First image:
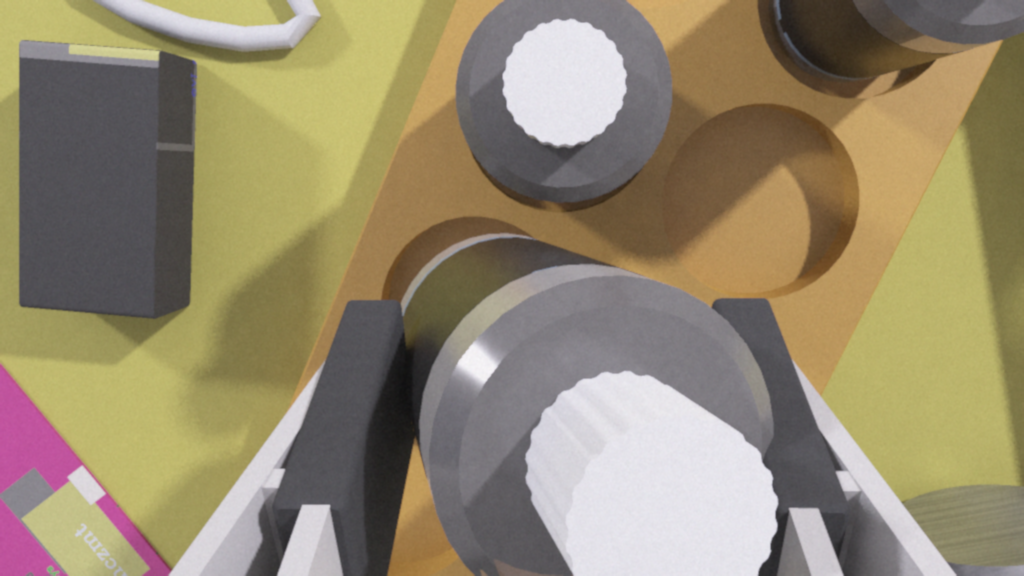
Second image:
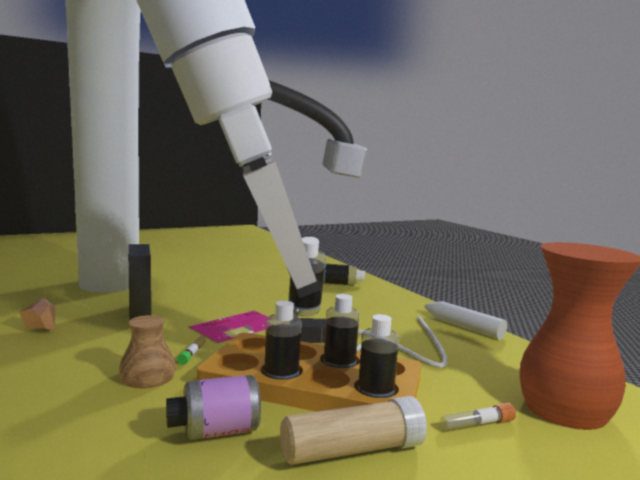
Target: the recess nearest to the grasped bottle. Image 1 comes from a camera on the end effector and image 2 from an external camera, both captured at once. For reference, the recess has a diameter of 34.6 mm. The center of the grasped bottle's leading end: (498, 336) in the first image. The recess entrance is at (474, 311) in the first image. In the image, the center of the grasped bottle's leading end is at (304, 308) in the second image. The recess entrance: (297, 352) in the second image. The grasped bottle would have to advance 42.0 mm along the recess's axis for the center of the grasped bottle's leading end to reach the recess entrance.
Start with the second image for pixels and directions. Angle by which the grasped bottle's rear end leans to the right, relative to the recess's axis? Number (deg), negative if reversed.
1.8
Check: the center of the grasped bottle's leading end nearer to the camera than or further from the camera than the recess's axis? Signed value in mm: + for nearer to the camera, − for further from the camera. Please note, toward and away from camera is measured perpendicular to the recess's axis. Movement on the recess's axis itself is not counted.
7
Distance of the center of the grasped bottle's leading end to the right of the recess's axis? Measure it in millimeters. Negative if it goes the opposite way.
4
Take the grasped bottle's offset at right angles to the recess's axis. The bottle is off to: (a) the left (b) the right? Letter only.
b
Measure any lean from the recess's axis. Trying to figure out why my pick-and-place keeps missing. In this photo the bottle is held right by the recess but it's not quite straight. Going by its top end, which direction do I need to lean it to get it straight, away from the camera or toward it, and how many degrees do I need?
Away from the camera, 13.4°
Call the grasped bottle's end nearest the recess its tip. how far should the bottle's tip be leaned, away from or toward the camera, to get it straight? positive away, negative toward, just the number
-13.4°
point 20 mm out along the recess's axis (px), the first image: (462, 331)
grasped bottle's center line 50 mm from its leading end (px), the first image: (608, 453)
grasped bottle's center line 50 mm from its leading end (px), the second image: (308, 256)
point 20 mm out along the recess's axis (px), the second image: (298, 330)
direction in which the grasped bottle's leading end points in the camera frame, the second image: [-0.09, 0.91, 0.42]
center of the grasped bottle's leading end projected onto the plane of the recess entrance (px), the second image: (301, 355)
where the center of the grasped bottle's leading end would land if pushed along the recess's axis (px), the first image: (512, 292)
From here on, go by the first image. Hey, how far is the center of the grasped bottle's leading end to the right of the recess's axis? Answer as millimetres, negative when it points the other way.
7
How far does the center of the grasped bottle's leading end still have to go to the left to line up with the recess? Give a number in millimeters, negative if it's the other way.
7
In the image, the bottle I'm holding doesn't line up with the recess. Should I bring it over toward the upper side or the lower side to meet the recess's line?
lower
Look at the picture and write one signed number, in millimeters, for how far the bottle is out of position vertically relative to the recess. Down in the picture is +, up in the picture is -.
-3 mm
